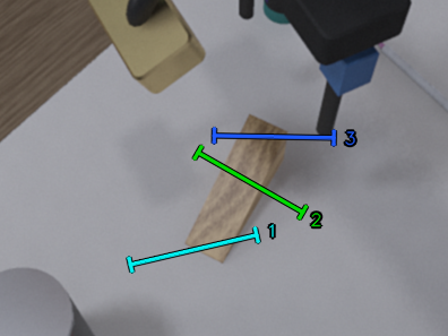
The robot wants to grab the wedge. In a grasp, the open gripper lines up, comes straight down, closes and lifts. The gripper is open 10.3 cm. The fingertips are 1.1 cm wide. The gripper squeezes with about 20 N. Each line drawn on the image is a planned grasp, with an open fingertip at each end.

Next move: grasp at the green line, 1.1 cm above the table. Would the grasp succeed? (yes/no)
yes
